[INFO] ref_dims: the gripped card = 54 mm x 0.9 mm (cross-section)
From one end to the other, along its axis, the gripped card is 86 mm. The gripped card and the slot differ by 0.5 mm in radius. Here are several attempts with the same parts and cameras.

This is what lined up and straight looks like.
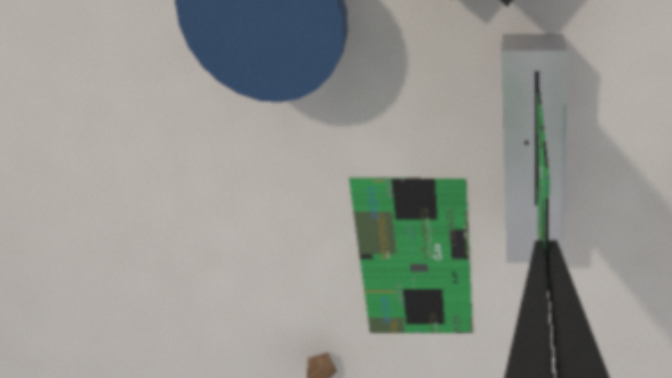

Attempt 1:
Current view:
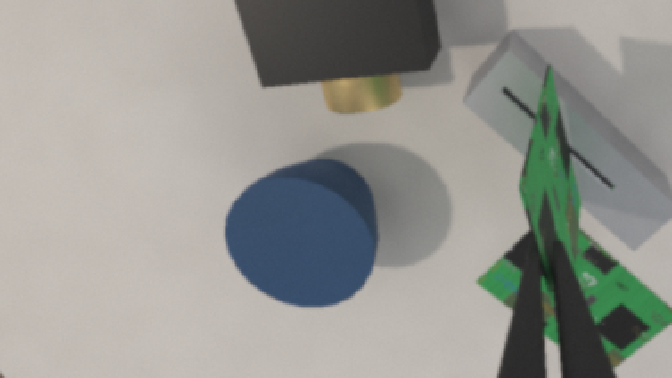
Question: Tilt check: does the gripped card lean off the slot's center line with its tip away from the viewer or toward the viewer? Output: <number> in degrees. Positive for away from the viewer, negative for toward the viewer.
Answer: -5
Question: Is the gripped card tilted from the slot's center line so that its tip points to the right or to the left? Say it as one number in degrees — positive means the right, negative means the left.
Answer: 6
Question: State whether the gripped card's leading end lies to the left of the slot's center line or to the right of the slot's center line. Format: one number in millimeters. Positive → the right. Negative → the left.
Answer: 2.2
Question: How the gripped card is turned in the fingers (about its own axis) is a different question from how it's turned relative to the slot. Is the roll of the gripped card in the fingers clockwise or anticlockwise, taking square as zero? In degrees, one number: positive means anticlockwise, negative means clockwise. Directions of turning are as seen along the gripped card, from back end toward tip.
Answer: 14
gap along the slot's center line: 3.1 mm

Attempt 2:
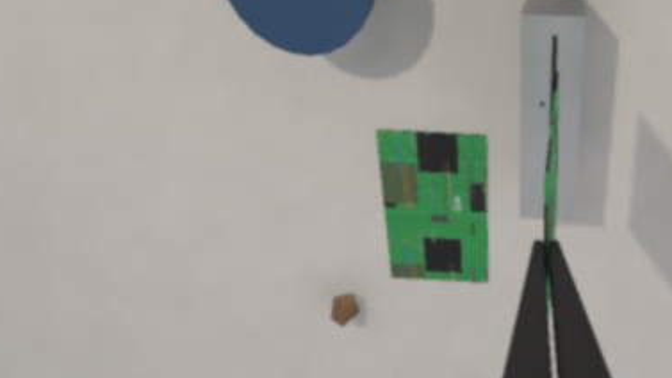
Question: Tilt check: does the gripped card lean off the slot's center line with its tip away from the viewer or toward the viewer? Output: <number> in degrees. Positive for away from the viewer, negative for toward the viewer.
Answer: -1
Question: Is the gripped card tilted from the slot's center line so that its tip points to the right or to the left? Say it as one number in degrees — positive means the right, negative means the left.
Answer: 0
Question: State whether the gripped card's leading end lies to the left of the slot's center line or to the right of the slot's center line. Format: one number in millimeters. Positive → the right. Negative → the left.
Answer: 2.9
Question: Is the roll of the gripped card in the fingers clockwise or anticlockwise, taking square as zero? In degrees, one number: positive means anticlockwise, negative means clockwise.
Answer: 0
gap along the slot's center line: 42.9 mm

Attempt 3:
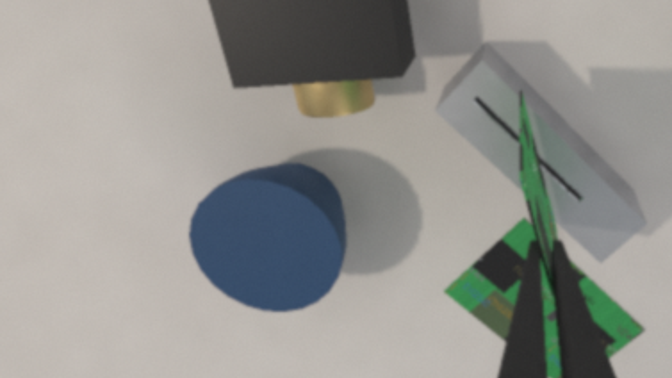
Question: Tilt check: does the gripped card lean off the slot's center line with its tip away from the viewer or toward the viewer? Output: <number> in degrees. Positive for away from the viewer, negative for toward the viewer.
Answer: 0
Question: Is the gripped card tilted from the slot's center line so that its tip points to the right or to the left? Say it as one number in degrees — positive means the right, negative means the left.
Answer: 0
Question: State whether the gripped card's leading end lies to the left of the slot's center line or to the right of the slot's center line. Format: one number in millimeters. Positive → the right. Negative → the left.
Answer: 2.9
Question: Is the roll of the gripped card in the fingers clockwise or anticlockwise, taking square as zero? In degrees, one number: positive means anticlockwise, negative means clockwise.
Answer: 14
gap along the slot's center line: 4.2 mm

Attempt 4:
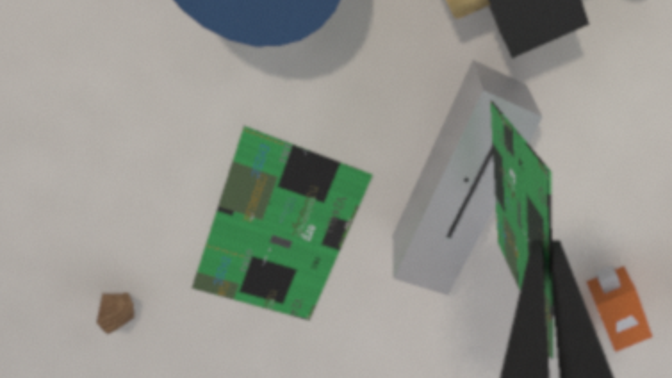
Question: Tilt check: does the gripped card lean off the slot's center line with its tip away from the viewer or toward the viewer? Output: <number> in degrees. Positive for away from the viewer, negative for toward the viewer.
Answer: 8
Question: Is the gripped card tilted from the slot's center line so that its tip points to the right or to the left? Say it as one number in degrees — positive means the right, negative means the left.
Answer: -4
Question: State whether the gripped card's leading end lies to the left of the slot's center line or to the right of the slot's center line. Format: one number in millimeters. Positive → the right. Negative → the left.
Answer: 7.8
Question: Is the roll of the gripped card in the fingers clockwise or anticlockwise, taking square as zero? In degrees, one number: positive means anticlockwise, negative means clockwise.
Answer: 1
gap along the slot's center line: 15.1 mm
